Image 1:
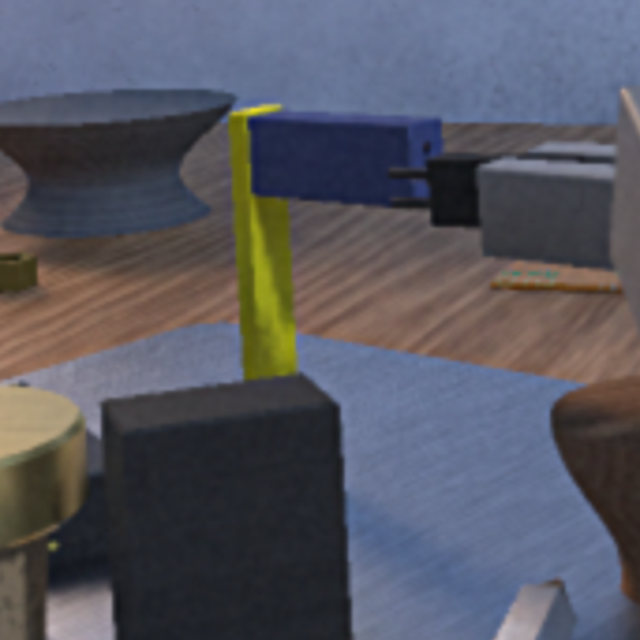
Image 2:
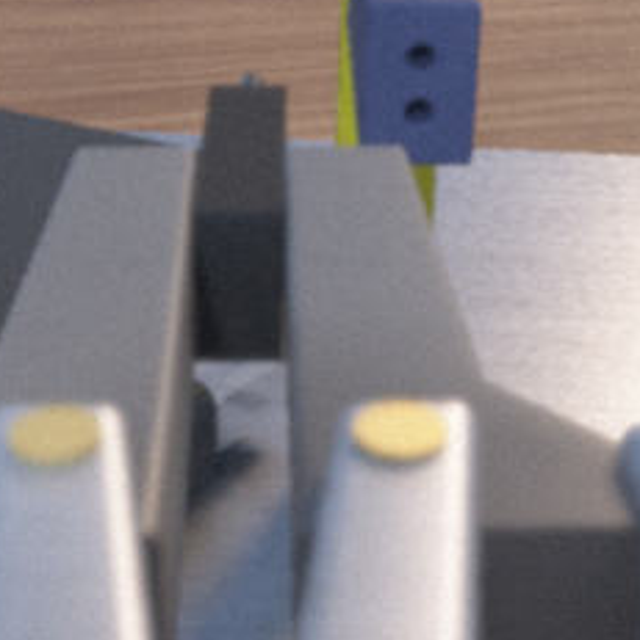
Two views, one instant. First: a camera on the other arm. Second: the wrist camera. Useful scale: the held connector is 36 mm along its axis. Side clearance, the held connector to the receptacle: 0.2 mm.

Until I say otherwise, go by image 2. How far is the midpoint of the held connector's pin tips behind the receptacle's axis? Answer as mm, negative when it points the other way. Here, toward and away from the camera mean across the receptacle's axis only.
+0.4

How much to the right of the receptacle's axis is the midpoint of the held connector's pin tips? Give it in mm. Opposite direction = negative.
-14.5

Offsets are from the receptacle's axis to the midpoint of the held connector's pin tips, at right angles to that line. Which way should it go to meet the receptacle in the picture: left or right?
Right

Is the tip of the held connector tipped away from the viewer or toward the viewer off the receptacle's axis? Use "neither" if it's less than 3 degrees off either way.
neither

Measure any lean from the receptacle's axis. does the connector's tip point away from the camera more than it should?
yes

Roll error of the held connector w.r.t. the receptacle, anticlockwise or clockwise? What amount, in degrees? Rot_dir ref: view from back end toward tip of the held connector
1 degree anticlockwise

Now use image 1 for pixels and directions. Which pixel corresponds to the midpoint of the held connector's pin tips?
(392, 187)

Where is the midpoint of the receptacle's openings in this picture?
(428, 163)

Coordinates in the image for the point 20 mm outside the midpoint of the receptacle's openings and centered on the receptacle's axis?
(526, 170)

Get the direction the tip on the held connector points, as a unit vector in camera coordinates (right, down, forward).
[-0.78, 0.05, 0.63]

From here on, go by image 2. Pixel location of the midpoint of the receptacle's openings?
(419, 86)

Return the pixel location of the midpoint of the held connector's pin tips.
(252, 111)

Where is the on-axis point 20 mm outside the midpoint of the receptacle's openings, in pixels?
(437, 178)

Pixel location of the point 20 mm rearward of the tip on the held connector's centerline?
(244, 198)

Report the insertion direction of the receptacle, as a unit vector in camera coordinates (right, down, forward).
[-0.01, -0.33, 0.95]

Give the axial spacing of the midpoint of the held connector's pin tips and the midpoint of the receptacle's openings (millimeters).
2.5

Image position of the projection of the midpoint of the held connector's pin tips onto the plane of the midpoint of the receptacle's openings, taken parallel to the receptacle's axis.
(252, 101)

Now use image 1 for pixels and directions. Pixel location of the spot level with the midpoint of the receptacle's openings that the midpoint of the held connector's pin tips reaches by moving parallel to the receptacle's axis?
(380, 186)
